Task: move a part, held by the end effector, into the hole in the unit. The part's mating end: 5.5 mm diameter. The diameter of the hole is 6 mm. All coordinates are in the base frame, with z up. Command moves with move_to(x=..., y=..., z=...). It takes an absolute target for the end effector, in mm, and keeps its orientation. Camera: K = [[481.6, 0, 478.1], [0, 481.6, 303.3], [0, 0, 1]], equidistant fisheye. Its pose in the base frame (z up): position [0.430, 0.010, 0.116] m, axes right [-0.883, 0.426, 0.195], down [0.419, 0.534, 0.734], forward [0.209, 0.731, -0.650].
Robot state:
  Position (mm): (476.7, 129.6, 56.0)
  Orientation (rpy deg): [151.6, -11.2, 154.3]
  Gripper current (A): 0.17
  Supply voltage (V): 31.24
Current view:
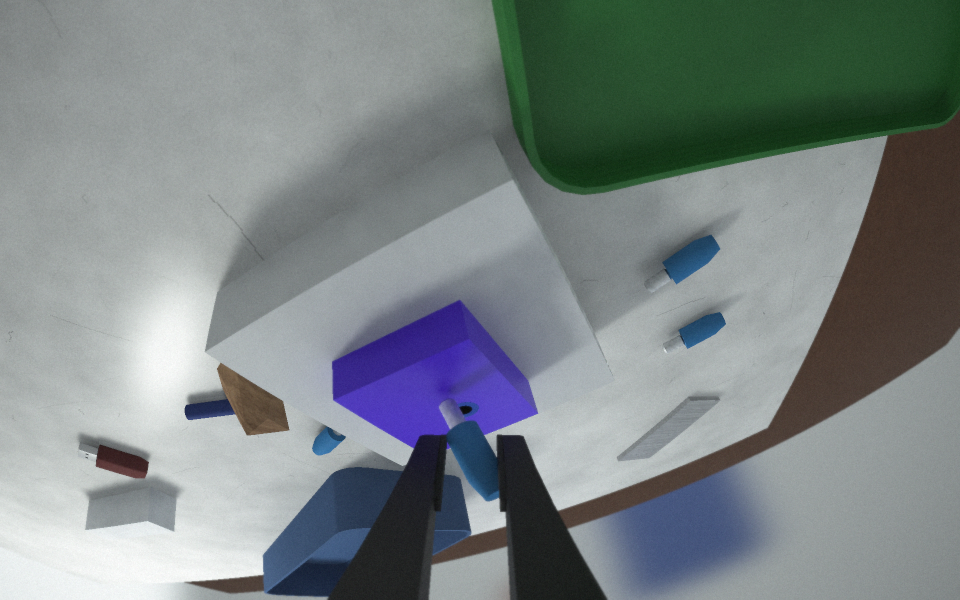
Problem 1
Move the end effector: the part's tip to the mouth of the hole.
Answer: move_to(x=476.3, y=141.3, z=54.1)

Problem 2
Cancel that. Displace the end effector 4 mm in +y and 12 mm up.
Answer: move_to(x=476.7, y=133.6, z=68.0)
